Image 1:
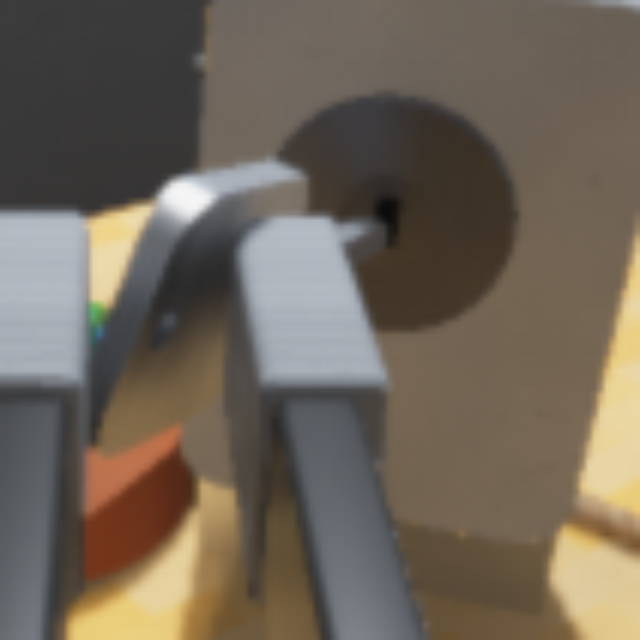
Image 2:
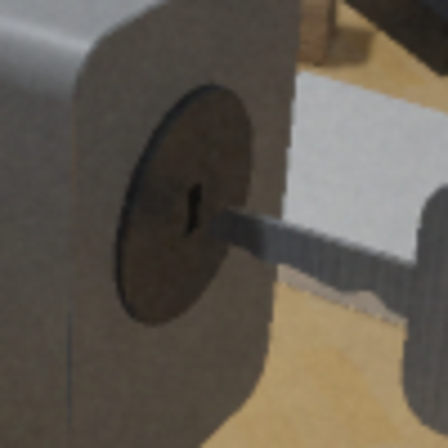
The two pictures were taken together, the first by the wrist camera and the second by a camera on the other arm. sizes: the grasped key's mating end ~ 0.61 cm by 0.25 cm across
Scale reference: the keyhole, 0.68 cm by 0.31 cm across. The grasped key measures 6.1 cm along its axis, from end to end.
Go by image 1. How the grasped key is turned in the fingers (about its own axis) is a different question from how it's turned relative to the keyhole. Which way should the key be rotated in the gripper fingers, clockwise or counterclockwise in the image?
Counterclockwise

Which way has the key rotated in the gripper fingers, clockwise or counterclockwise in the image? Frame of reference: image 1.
Clockwise

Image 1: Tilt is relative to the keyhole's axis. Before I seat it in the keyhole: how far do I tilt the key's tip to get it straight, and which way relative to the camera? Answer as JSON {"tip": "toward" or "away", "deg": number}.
{"tip": "toward", "deg": 11}

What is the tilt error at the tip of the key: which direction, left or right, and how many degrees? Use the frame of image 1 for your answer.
Right, 18°

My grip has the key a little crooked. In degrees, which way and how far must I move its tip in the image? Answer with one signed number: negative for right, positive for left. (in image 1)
18°

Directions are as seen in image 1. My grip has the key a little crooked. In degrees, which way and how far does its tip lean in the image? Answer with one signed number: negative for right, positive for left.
-18°

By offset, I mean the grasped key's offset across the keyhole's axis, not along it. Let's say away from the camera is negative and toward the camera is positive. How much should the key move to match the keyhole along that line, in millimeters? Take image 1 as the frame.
+1.2 mm

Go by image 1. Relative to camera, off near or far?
Far

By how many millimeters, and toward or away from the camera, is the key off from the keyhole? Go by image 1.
1.2 mm away from the camera.
